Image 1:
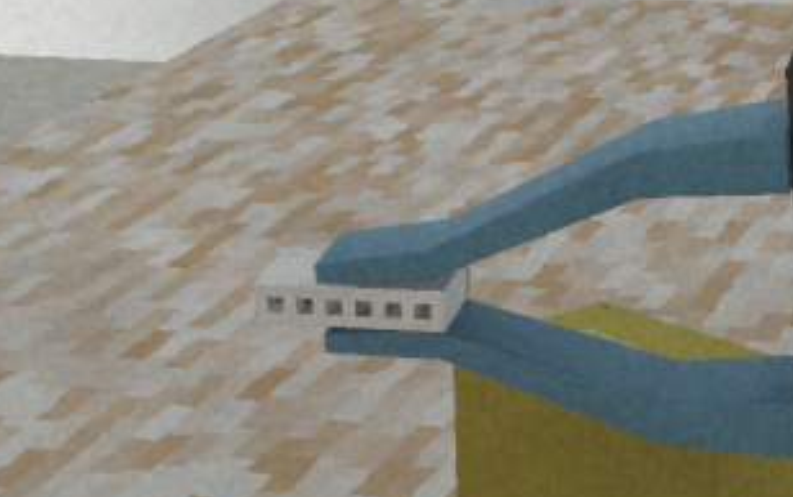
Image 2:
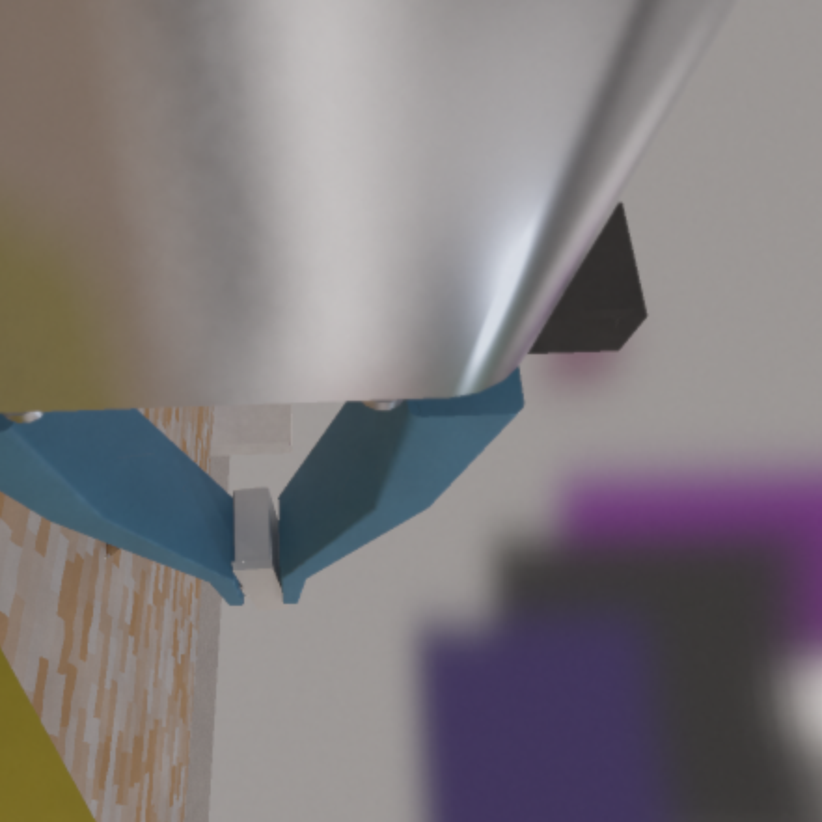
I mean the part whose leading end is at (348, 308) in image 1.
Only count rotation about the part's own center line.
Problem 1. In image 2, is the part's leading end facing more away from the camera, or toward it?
away

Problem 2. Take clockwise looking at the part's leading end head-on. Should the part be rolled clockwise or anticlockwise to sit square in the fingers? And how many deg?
4° anticlockwise

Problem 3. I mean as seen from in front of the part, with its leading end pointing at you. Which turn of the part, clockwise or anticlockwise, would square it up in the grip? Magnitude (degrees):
4° anticlockwise
